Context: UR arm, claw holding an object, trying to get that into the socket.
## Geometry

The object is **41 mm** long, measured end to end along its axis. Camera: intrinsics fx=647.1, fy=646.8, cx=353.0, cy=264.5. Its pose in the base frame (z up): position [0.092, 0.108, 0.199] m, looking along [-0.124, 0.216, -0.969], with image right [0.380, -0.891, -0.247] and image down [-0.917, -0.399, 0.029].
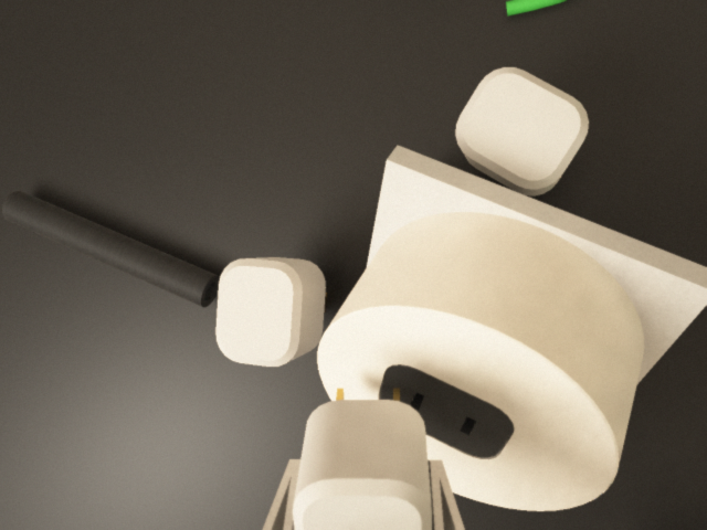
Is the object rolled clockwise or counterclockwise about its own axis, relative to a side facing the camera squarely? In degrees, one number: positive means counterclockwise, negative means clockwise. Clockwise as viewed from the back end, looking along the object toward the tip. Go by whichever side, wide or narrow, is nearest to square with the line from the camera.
3

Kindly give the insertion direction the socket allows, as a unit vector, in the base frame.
[0.69, 0.00, -0.72]

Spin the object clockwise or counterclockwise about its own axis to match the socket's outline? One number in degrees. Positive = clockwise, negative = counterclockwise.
14

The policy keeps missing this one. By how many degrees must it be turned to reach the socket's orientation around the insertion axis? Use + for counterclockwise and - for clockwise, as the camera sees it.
-14°

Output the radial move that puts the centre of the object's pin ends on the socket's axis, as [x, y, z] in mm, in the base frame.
[0.2, -16.4, 0.2]

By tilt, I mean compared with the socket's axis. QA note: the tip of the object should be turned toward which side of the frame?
Right

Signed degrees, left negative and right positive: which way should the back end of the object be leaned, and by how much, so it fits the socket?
-18°

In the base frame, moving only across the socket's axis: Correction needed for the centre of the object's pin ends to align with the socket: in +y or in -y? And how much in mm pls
-y, 16.4 mm

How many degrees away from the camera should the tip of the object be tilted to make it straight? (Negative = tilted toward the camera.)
-26°

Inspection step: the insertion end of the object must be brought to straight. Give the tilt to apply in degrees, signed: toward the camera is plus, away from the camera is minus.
26°

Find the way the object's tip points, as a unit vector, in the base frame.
[0.31, 0.33, -0.89]
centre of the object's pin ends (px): (368, 398)
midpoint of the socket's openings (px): (442, 413)
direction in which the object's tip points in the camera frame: [0.05, -0.44, 0.90]
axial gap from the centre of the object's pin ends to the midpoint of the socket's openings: 4.7 mm
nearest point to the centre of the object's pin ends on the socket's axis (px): (434, 430)
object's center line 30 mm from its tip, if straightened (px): (304, 514)
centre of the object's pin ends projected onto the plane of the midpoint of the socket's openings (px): (377, 382)
